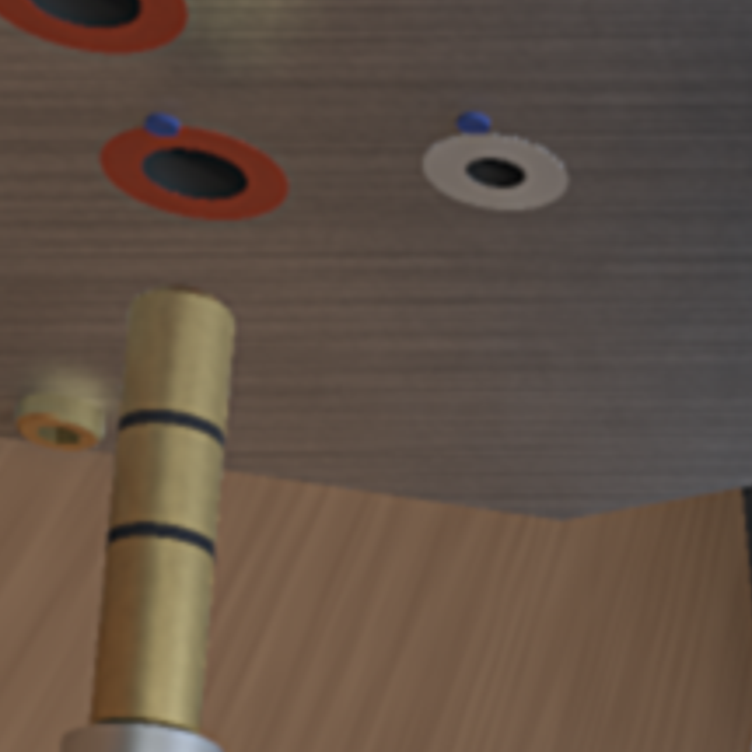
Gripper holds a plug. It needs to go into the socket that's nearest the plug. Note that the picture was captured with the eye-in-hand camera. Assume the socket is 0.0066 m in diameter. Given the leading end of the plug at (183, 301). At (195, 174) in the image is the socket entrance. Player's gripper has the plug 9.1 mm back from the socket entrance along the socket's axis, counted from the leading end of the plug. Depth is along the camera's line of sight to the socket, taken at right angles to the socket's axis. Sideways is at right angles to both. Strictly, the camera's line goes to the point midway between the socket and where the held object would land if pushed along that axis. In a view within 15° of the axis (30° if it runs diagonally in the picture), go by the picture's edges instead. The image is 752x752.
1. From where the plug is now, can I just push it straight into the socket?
Yes. It's lined up and straight, so push it straight in.
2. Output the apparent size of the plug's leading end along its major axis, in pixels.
74 px
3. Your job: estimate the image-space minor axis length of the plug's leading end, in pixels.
31 px
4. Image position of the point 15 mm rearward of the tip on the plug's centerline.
(163, 519)
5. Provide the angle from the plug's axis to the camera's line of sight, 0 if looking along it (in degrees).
63.4°
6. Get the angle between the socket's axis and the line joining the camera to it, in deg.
61.0°
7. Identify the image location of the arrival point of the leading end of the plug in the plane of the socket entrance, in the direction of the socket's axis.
(195, 174)
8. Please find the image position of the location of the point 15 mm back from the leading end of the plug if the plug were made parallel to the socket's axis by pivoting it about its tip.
(161, 519)
